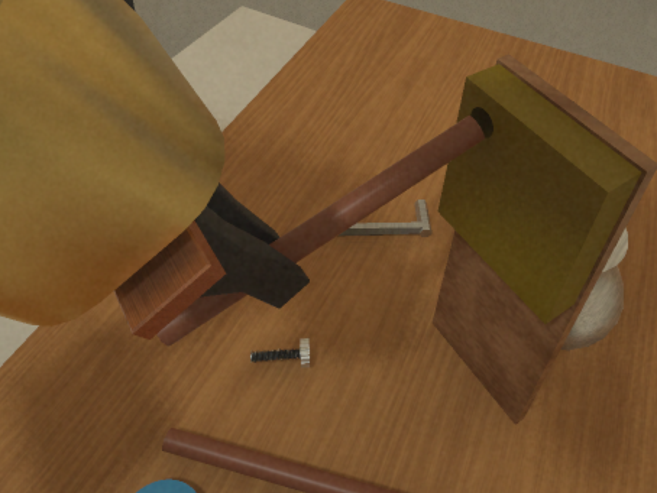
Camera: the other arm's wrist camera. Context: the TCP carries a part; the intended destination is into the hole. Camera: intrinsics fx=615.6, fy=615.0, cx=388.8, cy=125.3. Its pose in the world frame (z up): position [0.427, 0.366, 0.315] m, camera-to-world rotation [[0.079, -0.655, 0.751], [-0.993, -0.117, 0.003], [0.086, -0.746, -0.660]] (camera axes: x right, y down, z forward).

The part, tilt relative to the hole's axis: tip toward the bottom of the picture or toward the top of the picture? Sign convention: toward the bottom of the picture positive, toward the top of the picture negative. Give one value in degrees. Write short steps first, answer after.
Tip at (475, 127)
50 mm back along its center line: (355, 206)
If it were straight, that would be at (356, 181)
The difference has a component of 23.3 px toward the bottom of the picture
At about 3.09 px/mm, that's 23.3 / 3.09 = 7.5 mm
Its back end leans asin(7.5 / 50) = 9° that way, so its tip points toward the top of the picture
Answer: -9
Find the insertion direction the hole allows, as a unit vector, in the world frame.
[0.64, -0.76, 0.00]
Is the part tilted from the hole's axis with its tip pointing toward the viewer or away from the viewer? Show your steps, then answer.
If it were straight, the part would be seen about 54° from end-on
It's seen about 74° from end-on
Its back end leans 74 - 54 = 20° away from the viewer, so its tip points toward the viewer
Answer: toward
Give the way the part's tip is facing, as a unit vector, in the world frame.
[0.53, -0.77, 0.36]
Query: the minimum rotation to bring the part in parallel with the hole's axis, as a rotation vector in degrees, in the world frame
[16, 14, 5]
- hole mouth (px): (481, 122)
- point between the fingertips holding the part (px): (276, 268)
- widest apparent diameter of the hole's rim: 33 px
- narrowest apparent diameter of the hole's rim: 20 px
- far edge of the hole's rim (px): (472, 126)
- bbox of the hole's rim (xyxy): [470, 107, 493, 138]
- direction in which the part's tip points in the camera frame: [0.83, -0.53, 0.16]
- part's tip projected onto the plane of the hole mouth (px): (482, 124)
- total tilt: 22 degrees
